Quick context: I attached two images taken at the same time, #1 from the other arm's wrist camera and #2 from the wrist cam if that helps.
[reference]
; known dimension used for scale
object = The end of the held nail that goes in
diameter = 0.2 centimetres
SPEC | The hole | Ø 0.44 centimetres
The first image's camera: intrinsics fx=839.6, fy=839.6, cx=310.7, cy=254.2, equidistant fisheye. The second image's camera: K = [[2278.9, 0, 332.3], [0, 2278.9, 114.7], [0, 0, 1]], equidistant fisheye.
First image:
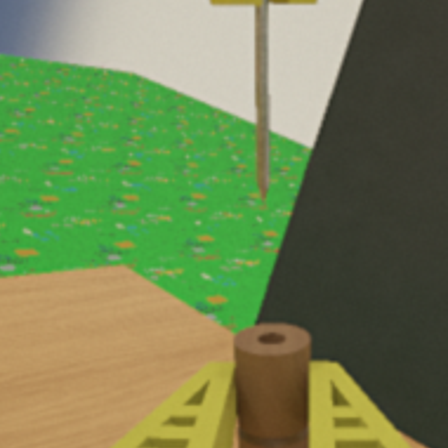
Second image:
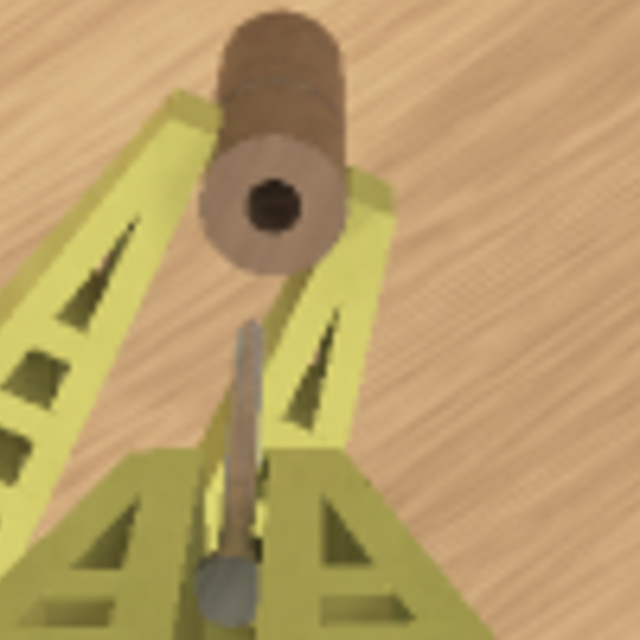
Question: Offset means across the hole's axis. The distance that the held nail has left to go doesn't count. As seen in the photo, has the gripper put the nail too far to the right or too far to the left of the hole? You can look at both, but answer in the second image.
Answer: It has put it too far to the left.
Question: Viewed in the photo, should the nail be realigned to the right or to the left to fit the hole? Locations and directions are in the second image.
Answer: Right
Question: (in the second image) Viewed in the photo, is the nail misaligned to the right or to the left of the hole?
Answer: Left
